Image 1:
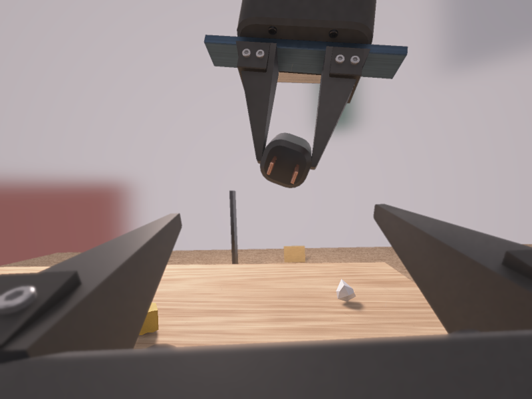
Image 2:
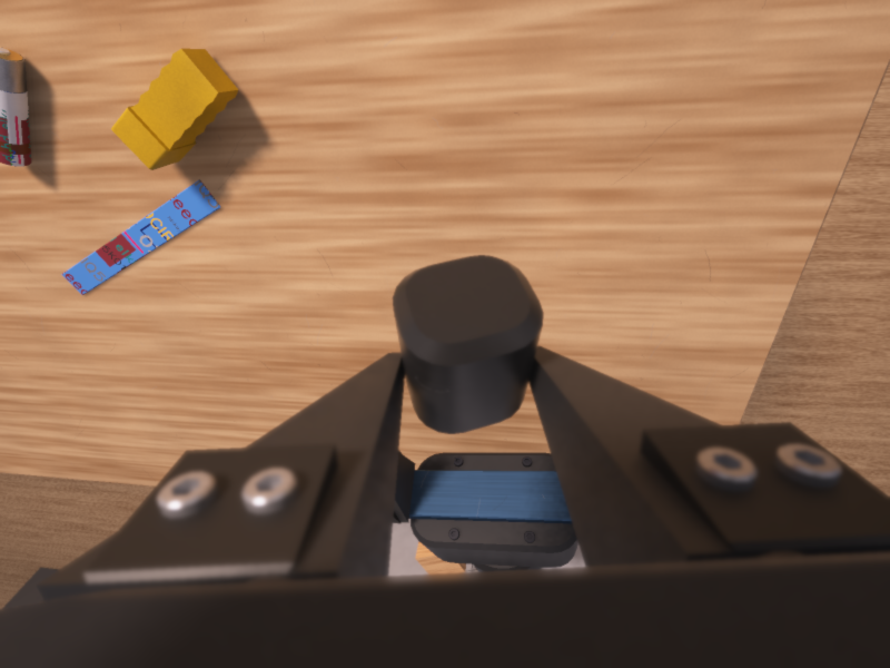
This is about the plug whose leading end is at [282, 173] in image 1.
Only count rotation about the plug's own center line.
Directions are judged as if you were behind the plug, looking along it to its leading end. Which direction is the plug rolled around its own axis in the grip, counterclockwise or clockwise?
counterclockwise
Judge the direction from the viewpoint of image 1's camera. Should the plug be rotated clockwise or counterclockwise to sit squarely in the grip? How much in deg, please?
14° counterclockwise
